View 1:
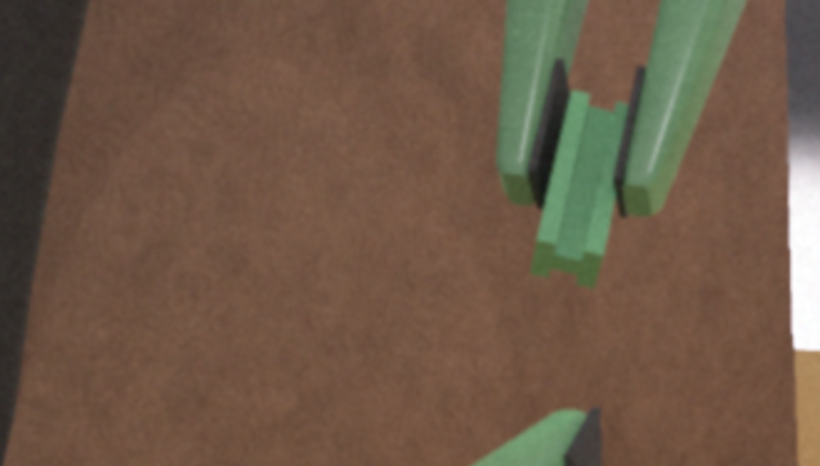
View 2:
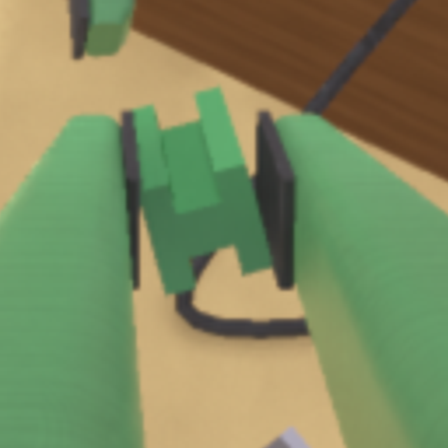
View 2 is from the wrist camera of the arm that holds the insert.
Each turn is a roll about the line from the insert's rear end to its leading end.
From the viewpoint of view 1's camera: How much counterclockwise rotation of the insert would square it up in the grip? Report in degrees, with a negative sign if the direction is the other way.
15

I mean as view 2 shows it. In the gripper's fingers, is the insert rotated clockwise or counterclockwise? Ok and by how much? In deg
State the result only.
15° counterclockwise

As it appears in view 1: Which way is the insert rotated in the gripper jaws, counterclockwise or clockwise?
Clockwise

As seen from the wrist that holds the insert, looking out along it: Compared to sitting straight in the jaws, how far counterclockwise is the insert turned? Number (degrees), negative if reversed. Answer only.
15

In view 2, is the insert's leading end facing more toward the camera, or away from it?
Away
